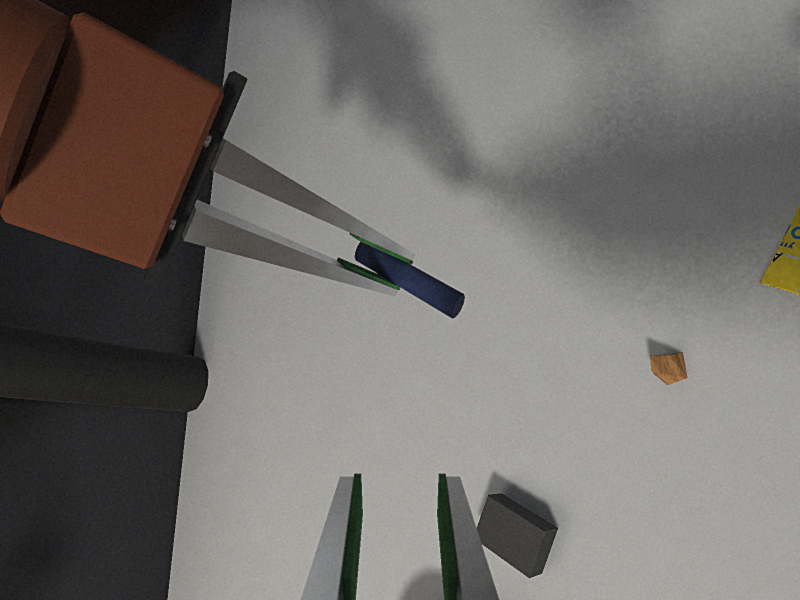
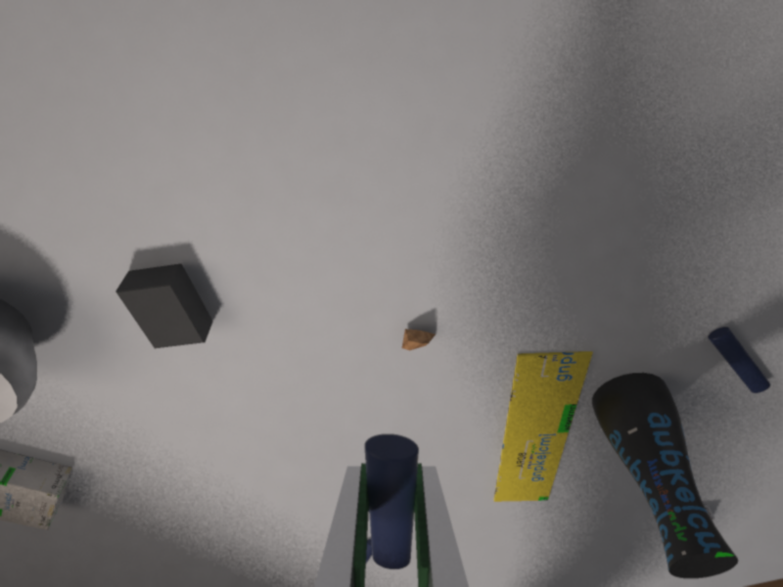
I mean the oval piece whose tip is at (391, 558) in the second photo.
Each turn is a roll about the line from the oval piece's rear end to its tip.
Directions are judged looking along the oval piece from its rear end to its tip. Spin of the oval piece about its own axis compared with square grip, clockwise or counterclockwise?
clockwise
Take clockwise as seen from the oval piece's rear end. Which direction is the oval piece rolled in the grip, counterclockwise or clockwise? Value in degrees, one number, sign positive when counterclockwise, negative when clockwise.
-6.7
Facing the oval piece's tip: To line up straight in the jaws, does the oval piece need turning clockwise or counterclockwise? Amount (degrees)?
clockwise, 6.7°
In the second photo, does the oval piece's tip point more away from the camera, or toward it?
away
